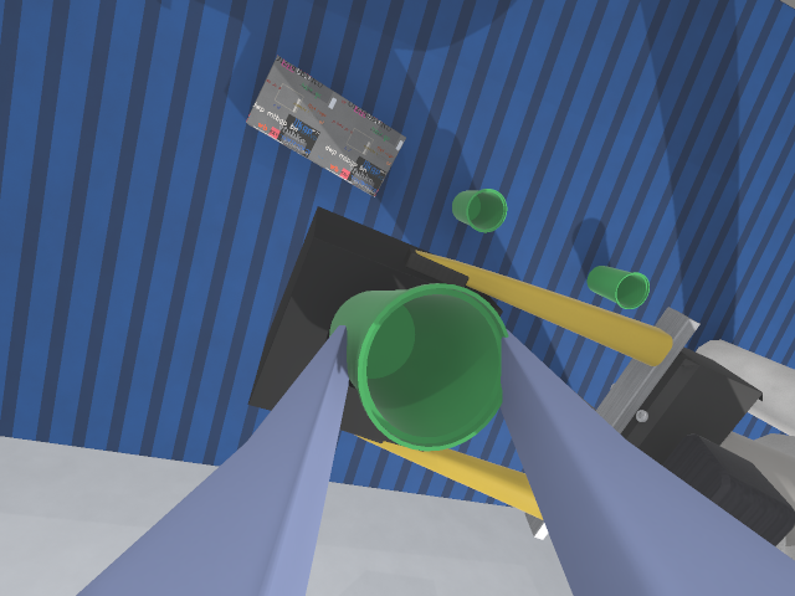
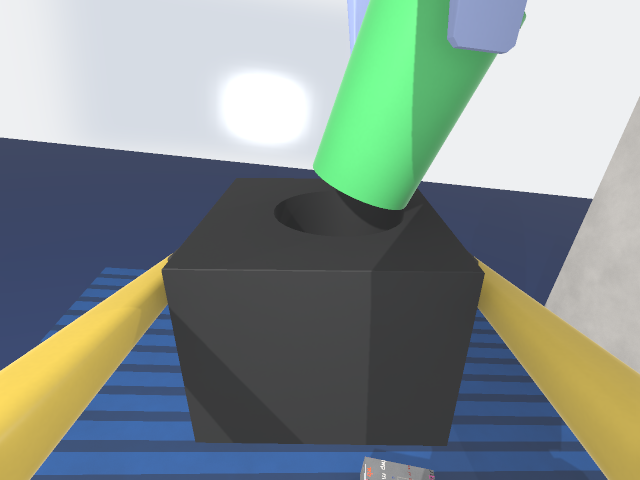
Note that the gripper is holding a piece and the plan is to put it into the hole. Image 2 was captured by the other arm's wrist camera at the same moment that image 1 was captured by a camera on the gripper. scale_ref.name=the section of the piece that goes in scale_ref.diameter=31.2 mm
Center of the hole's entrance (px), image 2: [338, 210]
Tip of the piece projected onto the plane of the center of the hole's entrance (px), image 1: [372, 327]
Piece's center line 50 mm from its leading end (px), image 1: [433, 364]
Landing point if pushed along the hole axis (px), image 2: [358, 204]
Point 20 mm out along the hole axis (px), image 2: [340, 142]
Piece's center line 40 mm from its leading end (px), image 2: [423, 47]

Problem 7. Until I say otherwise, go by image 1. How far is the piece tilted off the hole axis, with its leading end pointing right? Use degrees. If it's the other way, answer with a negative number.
-14

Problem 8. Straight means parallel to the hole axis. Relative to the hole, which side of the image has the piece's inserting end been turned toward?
Left

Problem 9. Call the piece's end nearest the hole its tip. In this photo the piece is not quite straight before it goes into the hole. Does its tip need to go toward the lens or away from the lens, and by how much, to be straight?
Toward the lens, 16°
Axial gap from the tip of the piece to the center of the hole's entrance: 6.7 mm
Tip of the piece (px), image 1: [374, 335]

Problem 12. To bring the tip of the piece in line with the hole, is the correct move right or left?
Right

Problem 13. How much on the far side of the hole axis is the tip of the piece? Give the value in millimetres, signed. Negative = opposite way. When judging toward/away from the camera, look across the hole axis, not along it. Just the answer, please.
-8.5

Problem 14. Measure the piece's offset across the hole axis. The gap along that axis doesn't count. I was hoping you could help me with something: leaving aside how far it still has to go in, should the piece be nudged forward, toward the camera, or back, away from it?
back
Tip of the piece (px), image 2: [359, 183]
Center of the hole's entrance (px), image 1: [379, 347]
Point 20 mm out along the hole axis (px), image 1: [386, 376]
